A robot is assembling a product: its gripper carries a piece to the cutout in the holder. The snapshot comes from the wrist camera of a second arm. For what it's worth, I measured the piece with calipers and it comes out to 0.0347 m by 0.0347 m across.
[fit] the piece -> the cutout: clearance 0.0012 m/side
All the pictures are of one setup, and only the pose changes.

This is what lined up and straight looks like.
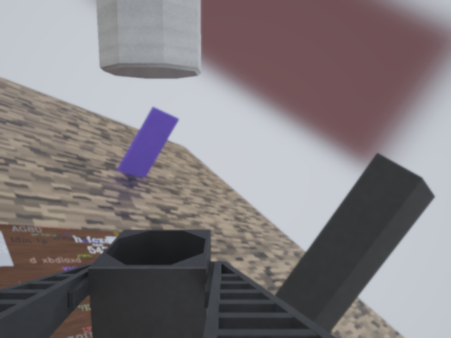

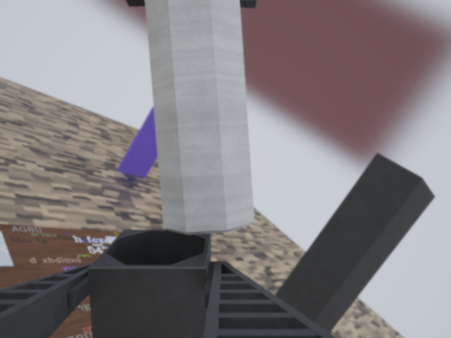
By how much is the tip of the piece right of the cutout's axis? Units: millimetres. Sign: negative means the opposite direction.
+21
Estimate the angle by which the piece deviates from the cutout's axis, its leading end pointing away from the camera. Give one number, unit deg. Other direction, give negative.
-6
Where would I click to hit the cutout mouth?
(158, 245)

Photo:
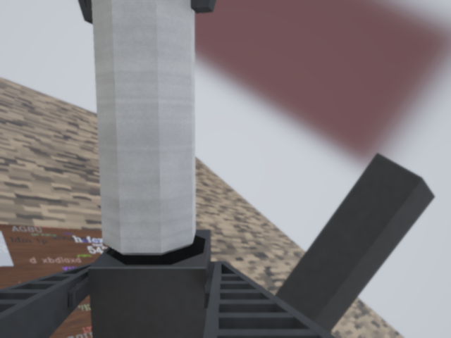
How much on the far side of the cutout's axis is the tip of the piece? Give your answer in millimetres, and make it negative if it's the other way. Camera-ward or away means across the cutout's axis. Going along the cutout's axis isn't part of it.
+3
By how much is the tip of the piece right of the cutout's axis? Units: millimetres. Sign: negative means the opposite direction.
-3
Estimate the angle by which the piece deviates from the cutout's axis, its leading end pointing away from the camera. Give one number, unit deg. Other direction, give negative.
0
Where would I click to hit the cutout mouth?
(158, 245)

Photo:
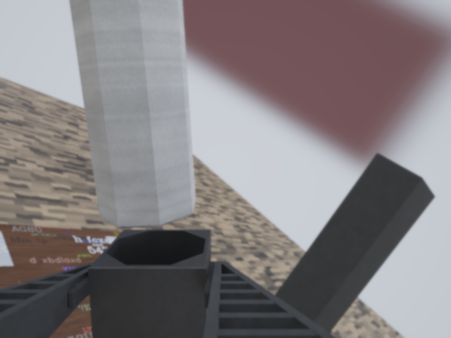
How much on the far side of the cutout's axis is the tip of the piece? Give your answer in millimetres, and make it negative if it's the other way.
0
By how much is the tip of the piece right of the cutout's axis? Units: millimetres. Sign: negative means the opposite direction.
-3
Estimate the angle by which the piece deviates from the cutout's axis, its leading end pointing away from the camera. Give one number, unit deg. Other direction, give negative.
+5
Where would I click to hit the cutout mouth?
(158, 245)
